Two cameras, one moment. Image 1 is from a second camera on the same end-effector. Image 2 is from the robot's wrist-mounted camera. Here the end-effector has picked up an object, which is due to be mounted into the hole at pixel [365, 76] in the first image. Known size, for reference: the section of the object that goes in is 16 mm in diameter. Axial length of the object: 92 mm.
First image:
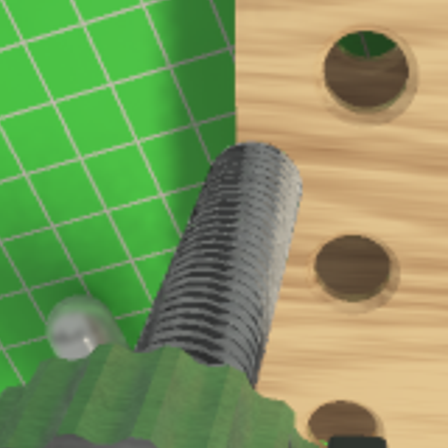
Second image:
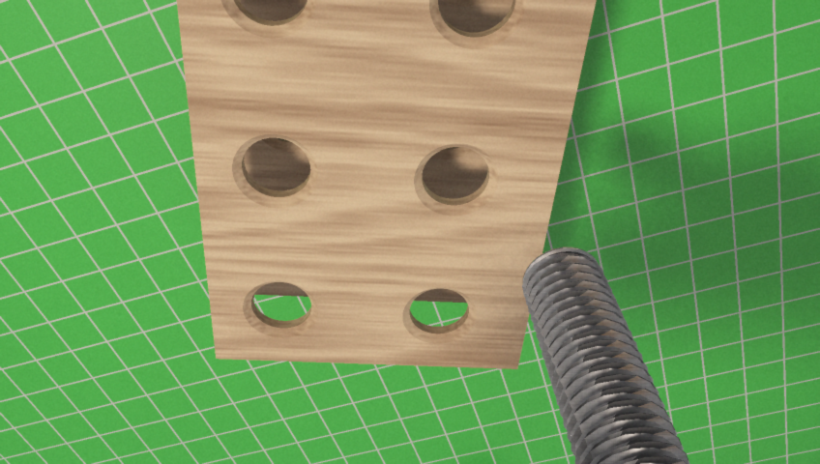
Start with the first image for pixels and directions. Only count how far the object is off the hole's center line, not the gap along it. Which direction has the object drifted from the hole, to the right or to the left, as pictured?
It has drifted to the left.
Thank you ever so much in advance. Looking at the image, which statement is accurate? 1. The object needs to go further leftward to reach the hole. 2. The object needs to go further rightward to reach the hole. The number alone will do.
2
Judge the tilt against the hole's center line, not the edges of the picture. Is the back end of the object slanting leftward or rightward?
It slants leftward.
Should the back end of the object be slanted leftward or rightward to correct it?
It should be slanted rightward.
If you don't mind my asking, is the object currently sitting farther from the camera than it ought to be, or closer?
farther
